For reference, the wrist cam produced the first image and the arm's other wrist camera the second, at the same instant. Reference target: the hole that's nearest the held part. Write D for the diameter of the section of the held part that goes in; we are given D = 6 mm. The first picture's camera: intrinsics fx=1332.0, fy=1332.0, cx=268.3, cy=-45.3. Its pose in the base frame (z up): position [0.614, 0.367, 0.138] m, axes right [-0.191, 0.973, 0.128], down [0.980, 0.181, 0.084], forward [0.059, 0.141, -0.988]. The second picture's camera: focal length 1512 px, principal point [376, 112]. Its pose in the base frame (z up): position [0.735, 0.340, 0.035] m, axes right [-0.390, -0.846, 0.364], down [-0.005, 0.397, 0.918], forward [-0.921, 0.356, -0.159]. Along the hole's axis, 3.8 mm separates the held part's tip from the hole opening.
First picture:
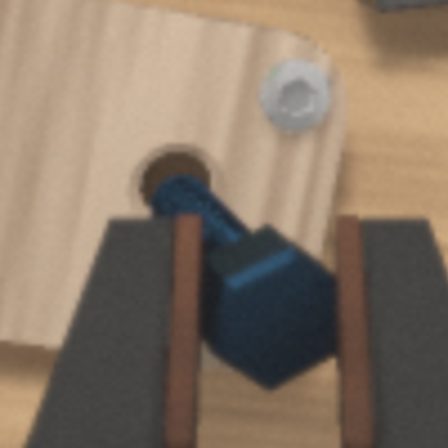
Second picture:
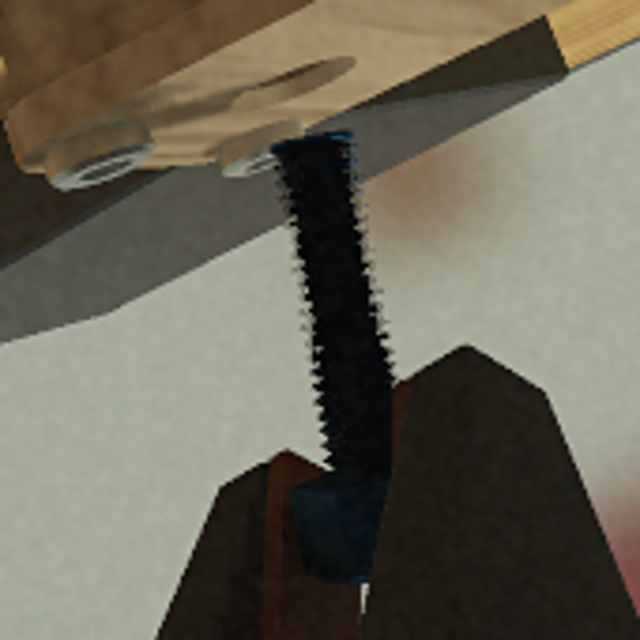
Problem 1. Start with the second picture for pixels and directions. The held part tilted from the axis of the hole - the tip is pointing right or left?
Right
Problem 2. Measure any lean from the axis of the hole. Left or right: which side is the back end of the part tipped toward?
Left
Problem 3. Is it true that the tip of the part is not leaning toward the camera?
No
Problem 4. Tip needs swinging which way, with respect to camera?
Away from the camera.
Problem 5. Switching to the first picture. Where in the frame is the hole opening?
[177, 190]
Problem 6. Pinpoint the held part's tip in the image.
[180, 204]
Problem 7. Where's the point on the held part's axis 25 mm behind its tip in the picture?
[269, 307]
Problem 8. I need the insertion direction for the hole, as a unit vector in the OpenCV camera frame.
[-0.13, -0.08, 0.99]
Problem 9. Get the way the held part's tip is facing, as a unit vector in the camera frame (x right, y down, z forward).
[-0.32, -0.12, 0.94]
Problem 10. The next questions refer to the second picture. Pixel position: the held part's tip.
[310, 138]
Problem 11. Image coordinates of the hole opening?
[293, 84]
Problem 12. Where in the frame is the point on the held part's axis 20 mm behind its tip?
[365, 440]
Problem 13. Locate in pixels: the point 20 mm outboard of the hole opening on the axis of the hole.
[403, 368]
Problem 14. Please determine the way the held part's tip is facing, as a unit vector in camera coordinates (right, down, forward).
[-0.18, -0.98, 0.09]
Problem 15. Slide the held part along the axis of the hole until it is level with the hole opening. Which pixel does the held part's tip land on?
[290, 85]
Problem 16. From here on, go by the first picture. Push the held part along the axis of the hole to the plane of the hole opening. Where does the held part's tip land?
[177, 193]
